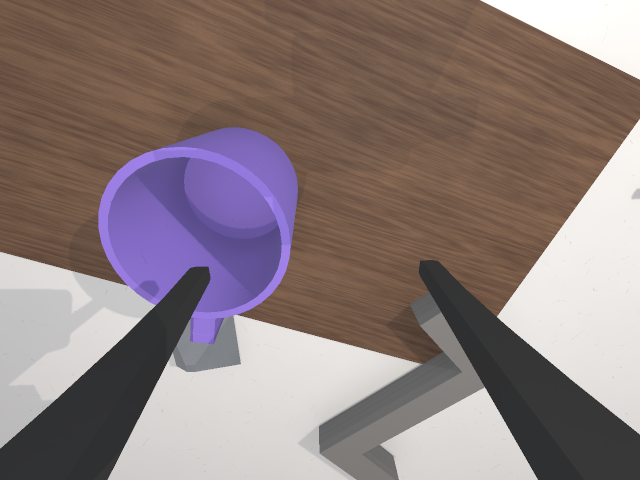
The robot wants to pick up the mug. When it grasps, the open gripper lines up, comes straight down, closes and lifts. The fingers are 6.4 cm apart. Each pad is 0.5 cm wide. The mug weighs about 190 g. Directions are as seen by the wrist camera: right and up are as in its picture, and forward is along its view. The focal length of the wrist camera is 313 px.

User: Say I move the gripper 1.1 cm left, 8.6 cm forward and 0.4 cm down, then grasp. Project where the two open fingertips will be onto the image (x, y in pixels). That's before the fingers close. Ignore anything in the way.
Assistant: [242, 263] and [353, 260]

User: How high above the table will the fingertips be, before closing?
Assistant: 3.7 cm

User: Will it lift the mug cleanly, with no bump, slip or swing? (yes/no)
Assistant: no

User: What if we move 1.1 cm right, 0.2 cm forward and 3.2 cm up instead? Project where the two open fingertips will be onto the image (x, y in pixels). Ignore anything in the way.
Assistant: [249, 170] and [453, 165]

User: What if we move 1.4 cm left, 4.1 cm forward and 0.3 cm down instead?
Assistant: [211, 269] and [358, 265]

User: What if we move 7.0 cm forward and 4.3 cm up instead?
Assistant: [256, 177] and [377, 175]

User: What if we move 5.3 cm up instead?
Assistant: [209, 96] and [419, 92]
